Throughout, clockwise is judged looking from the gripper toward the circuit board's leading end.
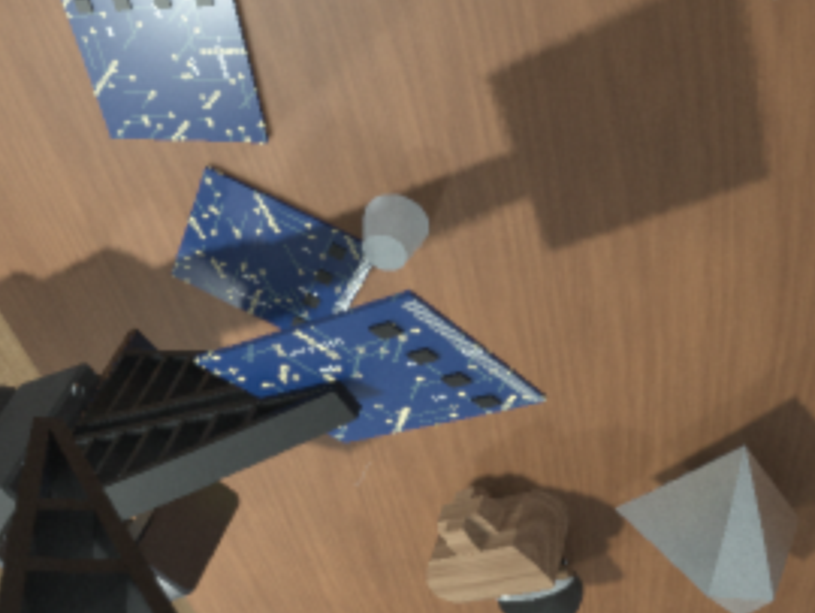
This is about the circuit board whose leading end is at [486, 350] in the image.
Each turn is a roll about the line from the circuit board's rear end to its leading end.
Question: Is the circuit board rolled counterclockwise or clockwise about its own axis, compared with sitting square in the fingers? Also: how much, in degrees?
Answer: Clockwise, 19°
